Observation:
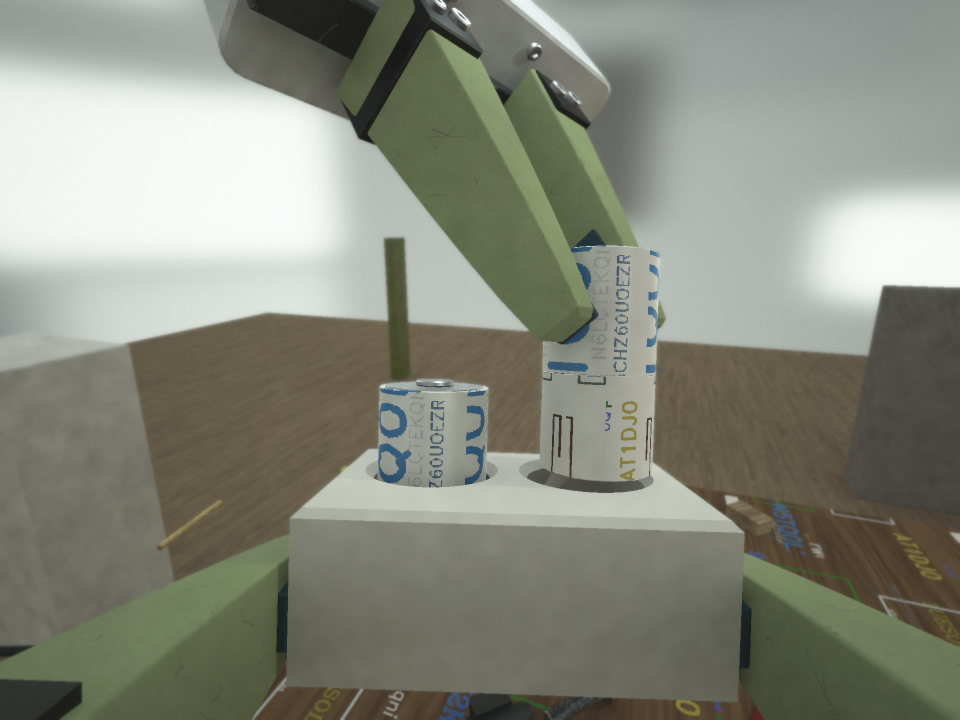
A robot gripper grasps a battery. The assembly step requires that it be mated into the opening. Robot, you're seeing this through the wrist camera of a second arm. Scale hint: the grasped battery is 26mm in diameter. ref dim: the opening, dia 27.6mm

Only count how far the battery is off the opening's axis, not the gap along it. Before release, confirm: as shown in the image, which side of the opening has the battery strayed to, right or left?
Right

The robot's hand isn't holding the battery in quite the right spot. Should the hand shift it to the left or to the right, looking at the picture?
It should shift it to the left.
